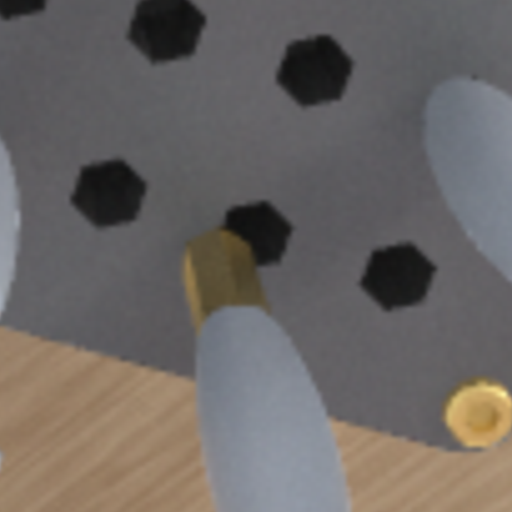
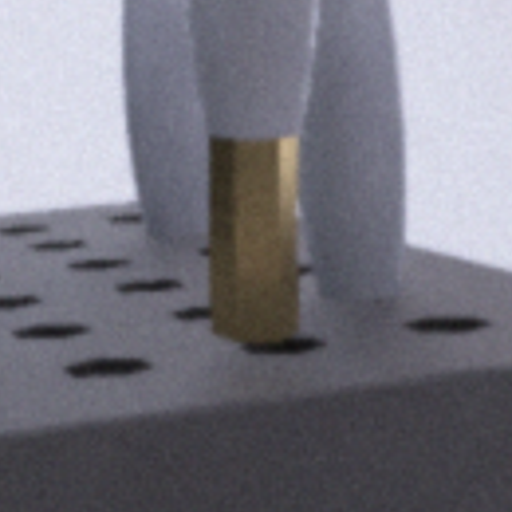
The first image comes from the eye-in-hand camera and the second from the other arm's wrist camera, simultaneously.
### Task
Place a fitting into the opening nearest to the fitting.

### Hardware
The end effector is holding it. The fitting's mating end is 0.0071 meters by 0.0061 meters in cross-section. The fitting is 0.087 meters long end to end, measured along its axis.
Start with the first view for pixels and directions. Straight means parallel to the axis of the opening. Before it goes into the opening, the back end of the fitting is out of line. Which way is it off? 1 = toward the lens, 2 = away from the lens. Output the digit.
2
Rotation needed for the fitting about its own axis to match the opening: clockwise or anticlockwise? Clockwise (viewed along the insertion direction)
Clockwise
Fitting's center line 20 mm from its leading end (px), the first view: [245, 366]
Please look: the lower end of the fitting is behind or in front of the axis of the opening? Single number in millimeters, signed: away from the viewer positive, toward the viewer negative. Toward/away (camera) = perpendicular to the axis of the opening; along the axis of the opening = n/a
0
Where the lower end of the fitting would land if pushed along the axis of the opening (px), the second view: [256, 356]
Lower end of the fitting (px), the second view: [254, 333]
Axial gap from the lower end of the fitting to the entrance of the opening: 2 mm
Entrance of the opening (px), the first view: [254, 235]
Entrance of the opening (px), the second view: [282, 345]
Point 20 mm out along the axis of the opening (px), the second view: [265, 98]
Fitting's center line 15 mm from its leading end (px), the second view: [252, 144]
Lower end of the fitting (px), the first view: [215, 257]
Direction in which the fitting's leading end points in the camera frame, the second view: [0.01, 1.00, 0.01]
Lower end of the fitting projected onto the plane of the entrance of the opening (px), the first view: [213, 250]
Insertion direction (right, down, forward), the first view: [-0.02, -0.26, 0.97]
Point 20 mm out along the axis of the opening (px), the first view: [284, 326]
